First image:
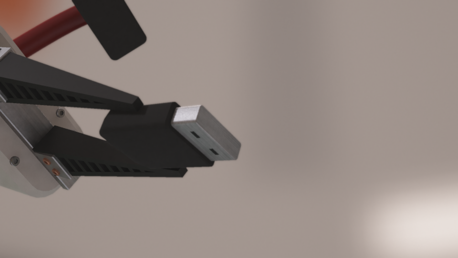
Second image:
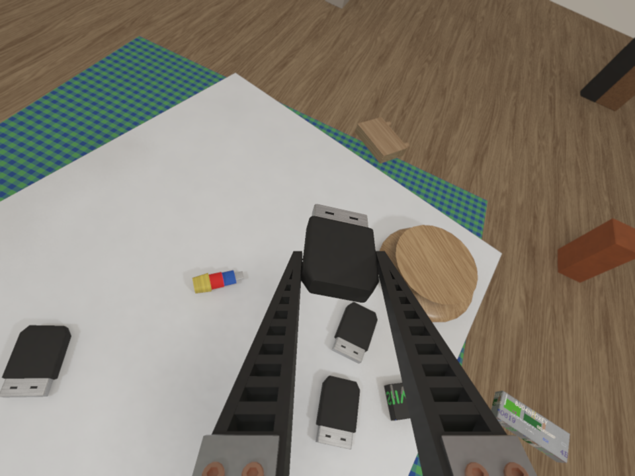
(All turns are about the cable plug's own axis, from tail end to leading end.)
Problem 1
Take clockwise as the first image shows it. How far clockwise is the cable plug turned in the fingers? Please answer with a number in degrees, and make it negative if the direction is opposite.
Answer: -14
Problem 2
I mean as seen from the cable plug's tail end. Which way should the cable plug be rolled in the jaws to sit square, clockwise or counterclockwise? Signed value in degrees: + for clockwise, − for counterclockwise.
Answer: -14
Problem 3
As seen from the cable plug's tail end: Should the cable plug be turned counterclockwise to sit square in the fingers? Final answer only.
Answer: yes
